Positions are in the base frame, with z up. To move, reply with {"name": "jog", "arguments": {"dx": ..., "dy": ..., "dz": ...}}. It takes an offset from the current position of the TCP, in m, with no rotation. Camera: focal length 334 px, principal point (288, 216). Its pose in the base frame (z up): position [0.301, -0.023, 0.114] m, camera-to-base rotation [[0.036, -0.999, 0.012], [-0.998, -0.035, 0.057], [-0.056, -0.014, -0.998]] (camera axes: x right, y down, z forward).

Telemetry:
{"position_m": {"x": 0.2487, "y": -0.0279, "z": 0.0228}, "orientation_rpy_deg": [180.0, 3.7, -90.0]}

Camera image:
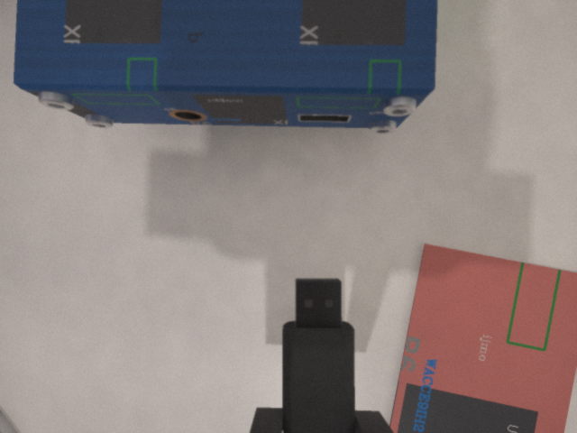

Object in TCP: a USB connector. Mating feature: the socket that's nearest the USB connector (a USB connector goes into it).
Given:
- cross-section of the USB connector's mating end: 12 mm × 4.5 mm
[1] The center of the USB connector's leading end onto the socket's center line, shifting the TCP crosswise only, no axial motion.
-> {"name": "jog", "arguments": {"dx": 0.0000, "dy": 0.0000, "dz": 0.0031}}
